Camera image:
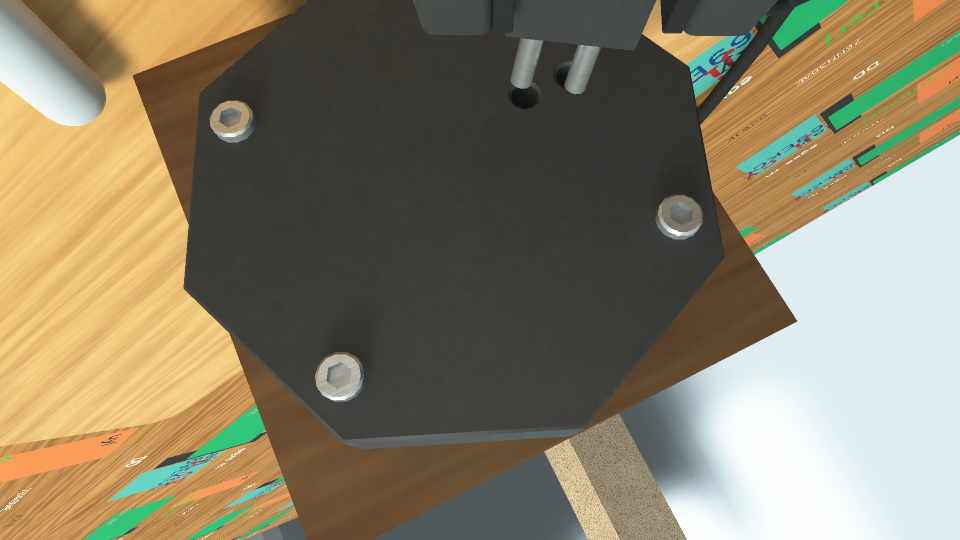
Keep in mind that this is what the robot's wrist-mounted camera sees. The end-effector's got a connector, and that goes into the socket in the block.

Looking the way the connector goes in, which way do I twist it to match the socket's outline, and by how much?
Counterclockwise, 26°
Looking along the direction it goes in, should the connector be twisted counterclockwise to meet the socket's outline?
Yes.
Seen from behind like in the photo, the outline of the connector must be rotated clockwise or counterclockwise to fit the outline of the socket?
counterclockwise
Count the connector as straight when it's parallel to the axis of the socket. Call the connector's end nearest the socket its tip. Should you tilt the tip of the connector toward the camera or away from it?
away
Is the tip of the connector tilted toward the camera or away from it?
toward
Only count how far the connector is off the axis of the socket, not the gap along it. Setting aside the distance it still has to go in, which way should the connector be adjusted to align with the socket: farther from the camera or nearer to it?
Farther
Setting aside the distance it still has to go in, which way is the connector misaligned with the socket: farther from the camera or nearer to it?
Nearer
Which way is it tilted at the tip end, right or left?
left
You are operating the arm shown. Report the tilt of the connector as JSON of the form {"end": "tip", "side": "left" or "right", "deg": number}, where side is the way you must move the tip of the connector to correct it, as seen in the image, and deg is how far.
{"end": "tip", "side": "right", "deg": 6}
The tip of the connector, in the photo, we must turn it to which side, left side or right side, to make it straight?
right
